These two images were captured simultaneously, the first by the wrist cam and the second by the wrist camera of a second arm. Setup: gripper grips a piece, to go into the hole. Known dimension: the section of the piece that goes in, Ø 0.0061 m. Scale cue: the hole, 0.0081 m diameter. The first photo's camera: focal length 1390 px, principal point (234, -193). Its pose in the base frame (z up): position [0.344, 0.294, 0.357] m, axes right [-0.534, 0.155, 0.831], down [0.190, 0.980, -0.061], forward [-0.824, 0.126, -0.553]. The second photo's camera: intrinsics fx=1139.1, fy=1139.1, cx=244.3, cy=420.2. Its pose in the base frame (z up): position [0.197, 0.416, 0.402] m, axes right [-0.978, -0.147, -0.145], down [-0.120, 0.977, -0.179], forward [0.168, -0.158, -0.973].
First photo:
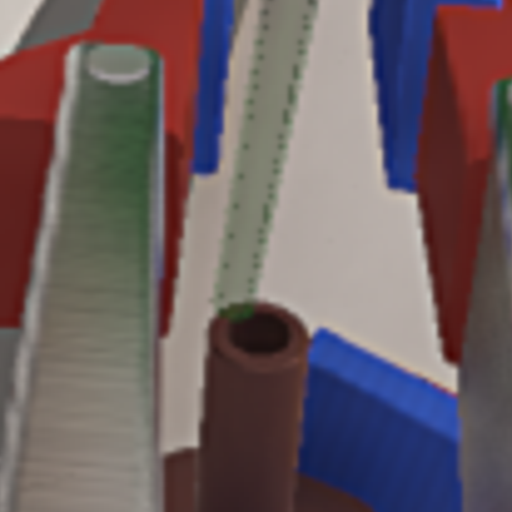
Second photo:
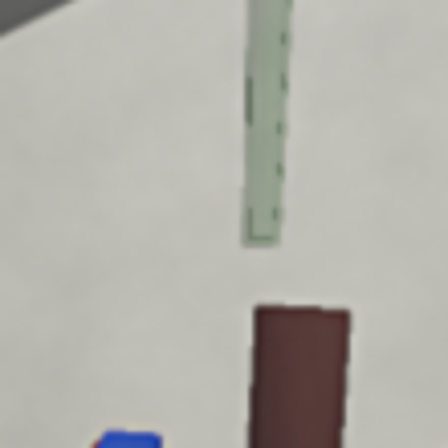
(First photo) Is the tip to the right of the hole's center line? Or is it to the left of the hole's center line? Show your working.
Tip at (232, 305), hole at (258, 332)
Gap along the axis ≈ 7.3 mm
Pushed straight in, it lands at (228, 357)
Its miss has a component of 28.2 px left
Scale that way ≈ 8.4 px/mm
Offset = 28.2 / 8.4 = 3.4 mm
Answer: Left
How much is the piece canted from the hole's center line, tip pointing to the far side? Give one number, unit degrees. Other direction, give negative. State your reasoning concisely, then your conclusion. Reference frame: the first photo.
If it were straight, the piece would be seen about 52° from end-on
It's seen about 49° from end-on
Its rear end leans 52 - 49 = 3° to the near side, so its tip points to the far side
Answer: +3
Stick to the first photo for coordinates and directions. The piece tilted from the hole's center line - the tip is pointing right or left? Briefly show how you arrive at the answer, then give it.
Tip at (232, 305)
30 mm back along its center line: (273, 87)
If it were straight, that would be at (252, 76)
The difference has a component of 22.4 px right
At about 9.23 px/mm, that's 22.4 / 9.23 = 2.4 mm
Its rear end leans asin(2.4 / 30) = 5° that way, so its tip points left
Answer: Left
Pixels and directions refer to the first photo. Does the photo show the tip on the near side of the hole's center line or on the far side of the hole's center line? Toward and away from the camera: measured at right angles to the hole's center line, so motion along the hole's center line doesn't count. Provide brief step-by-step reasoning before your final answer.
The first photo: tip at (232, 305), hole at (258, 332)
The second photo: tip at (261, 245), hole at (303, 306)
Let g be the gap along the axis, d the offset away from the first photo's camera, and s the offset to the right in the first photo
s ≈ -3.4 mm
In the first photo it looks 2.6 mm out along the axis: 0.78 g + 0.63 d + 0.01 s = 2.6
In the second photo it looks -5.7 mm across the axis (right is positive): 0.93 d + 0.36 s = -5.7
Solving: g = 7.3 mm, d = -4.8 mm
Answer: Near side
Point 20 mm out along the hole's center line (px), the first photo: (271, 190)
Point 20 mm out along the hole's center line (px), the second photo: (312, 145)
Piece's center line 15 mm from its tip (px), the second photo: (265, 124)
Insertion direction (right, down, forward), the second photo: [-0.05, 0.99, 0.13]
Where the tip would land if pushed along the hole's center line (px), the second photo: (258, 303)
